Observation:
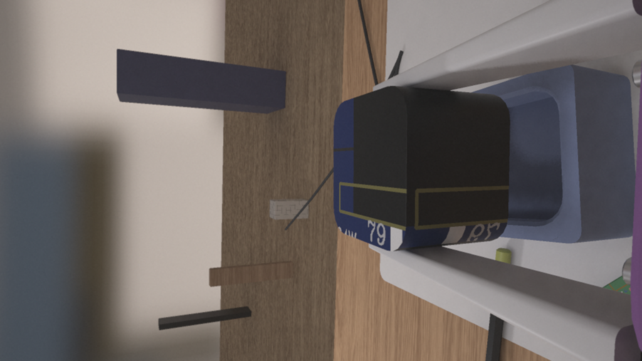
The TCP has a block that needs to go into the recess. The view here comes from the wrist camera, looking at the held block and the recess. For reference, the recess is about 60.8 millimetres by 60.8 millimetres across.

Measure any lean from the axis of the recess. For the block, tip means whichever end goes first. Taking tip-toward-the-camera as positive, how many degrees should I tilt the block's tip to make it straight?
-3 degrees
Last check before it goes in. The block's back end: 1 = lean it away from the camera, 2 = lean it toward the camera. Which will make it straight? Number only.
2
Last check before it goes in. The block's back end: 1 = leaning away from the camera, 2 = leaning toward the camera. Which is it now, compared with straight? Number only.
1
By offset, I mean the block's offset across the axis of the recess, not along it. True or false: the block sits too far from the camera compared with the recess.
False
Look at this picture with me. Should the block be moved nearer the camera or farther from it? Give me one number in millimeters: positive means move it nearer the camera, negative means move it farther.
-6 mm
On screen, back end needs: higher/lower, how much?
Higher, 2°
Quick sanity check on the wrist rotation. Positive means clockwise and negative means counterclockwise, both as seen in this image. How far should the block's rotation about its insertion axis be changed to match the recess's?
-5°
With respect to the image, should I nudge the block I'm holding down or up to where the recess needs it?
up
